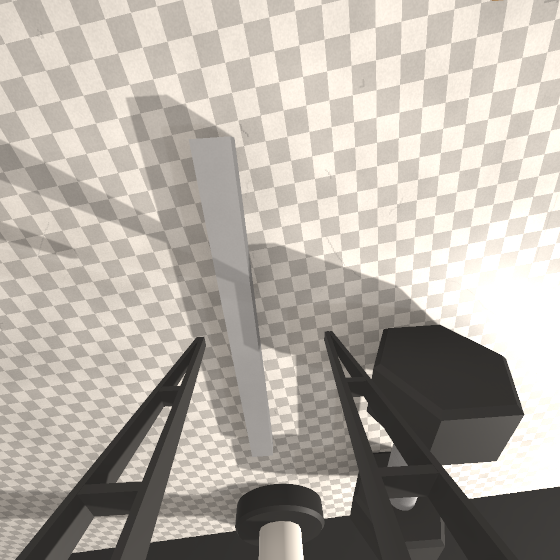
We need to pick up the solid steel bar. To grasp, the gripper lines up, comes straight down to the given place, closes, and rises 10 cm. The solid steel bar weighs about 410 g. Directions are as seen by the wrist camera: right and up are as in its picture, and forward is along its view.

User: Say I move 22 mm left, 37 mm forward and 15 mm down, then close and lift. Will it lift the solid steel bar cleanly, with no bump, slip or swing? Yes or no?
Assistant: Yes

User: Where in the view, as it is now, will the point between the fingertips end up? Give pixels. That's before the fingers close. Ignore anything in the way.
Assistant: (233, 349)
